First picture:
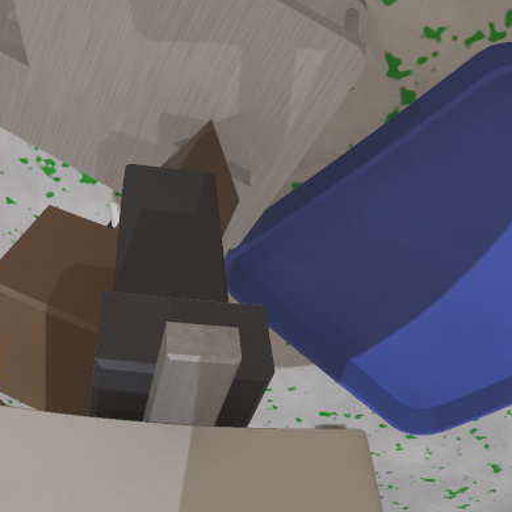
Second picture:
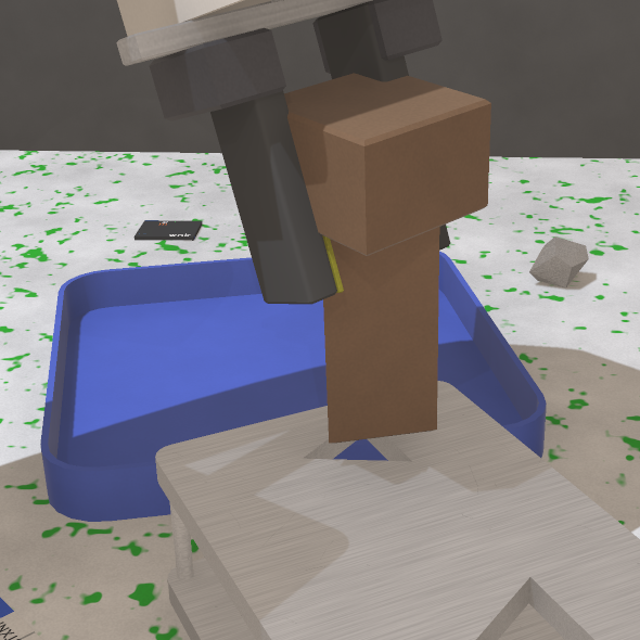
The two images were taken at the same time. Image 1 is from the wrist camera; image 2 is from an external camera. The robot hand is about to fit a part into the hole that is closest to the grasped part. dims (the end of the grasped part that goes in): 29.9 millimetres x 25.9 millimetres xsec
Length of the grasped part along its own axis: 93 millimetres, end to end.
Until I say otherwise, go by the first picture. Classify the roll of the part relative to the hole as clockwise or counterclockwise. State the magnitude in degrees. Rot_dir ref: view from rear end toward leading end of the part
counterclockwise, 15°

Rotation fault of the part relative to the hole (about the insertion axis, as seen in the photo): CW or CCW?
CCW

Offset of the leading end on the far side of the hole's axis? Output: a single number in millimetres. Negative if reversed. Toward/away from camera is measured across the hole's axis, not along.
+3

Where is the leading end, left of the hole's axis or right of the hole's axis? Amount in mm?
left, 4 mm

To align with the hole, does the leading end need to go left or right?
right

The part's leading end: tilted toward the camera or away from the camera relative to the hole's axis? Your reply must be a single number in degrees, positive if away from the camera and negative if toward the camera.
+2

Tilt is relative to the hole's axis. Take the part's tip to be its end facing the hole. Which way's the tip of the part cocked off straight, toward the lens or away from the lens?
Away

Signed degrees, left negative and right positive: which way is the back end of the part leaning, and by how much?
-3°
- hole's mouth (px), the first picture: x=222, y=147
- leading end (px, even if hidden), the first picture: x=202, y=163
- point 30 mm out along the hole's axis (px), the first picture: x=198, y=201
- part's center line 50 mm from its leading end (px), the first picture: x=144, y=258
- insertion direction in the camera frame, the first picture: [0.32, -0.56, 0.77]
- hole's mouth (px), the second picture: x=359, y=443
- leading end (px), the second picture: x=376, y=421
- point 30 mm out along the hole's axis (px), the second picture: x=357, y=348
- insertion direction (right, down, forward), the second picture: [0.03, 0.91, 0.42]
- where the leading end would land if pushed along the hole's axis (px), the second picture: x=376, y=446
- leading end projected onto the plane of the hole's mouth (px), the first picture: x=208, y=150
